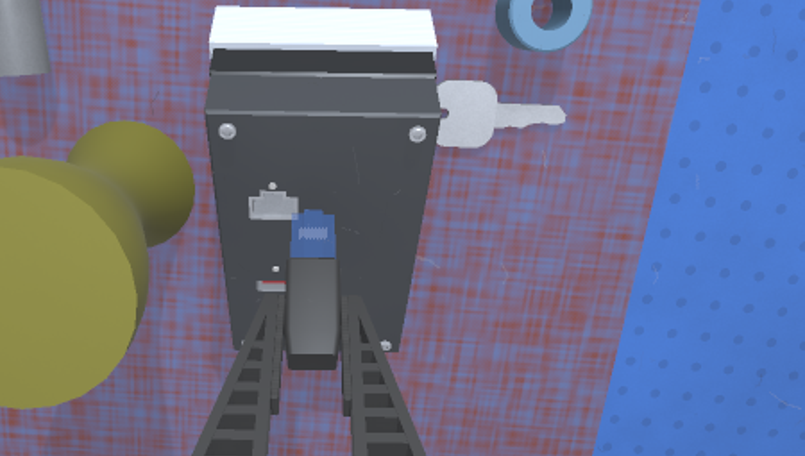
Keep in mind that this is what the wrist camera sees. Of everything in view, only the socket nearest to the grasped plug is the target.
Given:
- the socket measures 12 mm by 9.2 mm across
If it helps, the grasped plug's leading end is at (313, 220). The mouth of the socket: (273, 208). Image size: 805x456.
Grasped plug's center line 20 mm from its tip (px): (312, 285)
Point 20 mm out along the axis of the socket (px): (270, 260)
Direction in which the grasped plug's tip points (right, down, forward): [0.01, -0.88, 0.47]
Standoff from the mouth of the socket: 7.5 mm
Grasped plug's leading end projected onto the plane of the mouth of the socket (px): (313, 201)
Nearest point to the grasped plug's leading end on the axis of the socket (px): (272, 227)
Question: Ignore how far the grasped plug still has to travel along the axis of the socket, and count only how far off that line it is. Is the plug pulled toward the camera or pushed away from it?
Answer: pulled
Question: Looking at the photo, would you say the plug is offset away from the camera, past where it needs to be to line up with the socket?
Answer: No
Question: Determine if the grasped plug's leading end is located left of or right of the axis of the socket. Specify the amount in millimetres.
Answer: 11.2 mm right
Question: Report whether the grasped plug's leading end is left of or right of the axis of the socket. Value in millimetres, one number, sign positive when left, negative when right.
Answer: -11.2
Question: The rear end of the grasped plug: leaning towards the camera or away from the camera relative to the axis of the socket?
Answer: Away
